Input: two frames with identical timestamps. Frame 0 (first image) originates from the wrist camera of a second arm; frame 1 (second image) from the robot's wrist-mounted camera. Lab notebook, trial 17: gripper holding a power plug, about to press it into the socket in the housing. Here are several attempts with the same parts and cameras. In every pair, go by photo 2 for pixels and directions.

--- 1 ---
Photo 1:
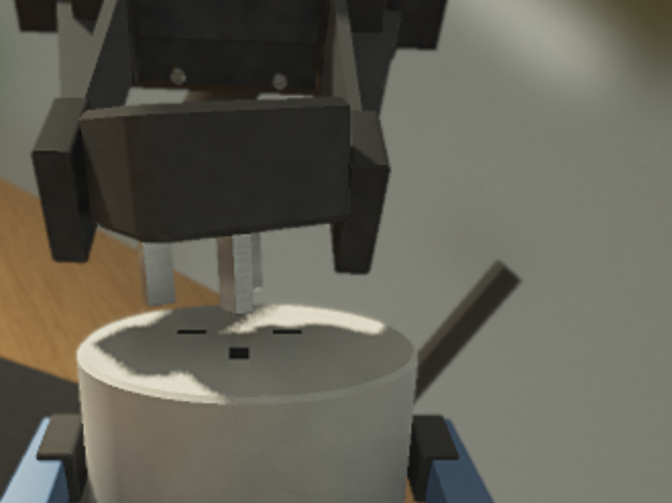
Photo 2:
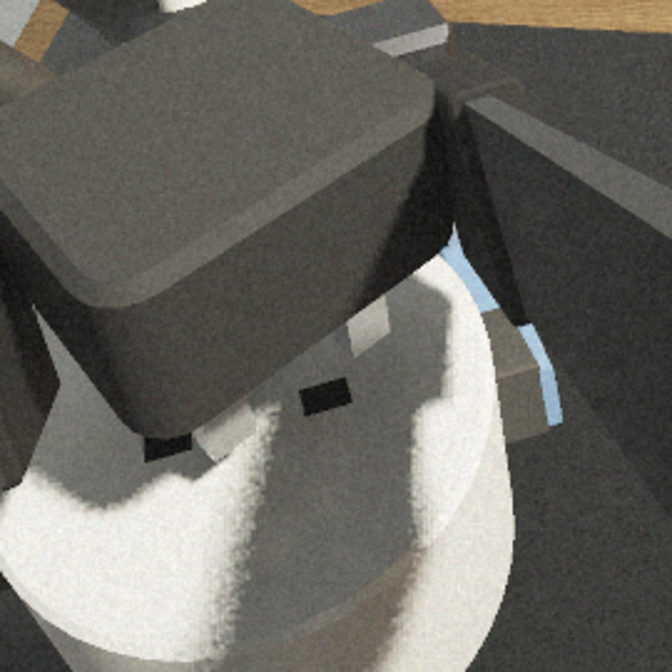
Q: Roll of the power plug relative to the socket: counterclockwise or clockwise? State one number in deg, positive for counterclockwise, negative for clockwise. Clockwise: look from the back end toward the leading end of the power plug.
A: 27
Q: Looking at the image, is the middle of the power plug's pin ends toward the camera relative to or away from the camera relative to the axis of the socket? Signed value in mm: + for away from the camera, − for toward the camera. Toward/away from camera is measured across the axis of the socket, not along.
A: -4.6

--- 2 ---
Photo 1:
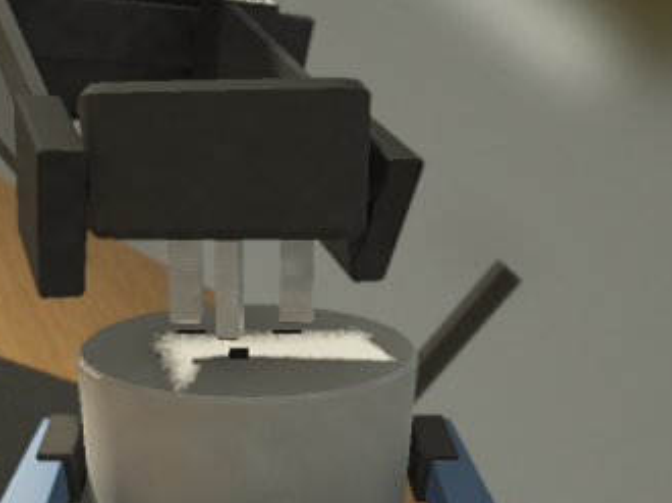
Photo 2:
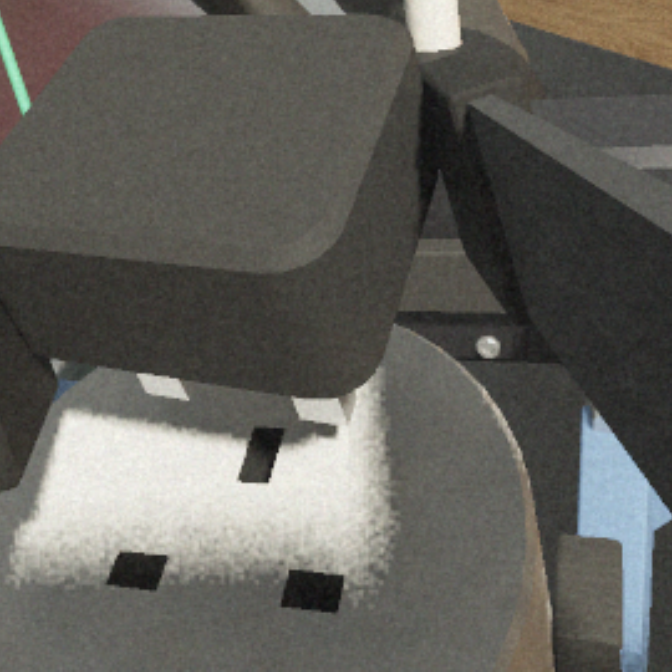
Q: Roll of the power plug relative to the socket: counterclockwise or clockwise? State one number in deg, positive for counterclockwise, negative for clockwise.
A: -6
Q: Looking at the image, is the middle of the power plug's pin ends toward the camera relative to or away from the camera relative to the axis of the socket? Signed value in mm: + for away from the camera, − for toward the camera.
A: 16.6

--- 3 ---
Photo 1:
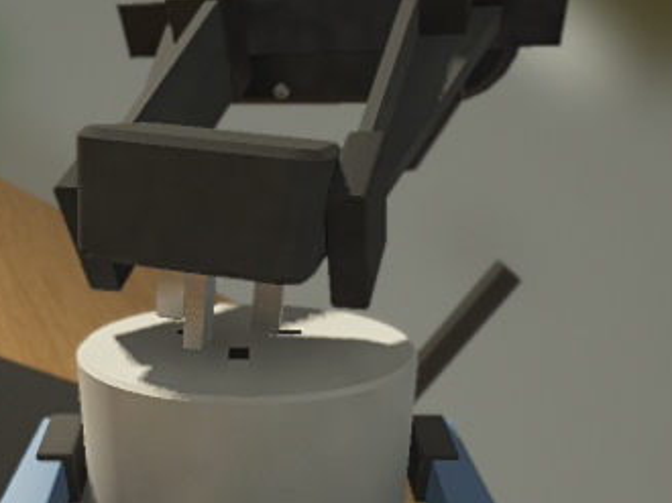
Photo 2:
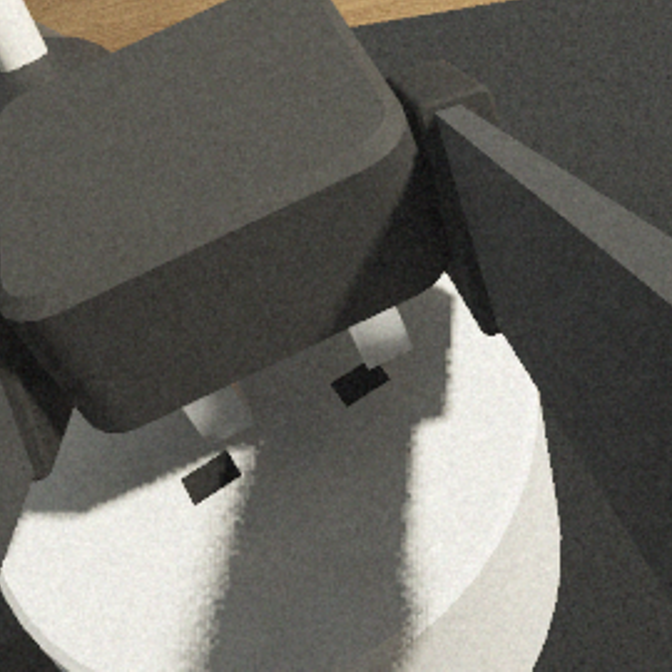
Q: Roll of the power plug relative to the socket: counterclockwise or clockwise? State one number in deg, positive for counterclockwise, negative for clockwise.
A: -12
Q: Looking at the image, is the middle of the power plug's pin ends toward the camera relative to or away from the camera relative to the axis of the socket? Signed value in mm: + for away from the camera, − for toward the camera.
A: 2.7
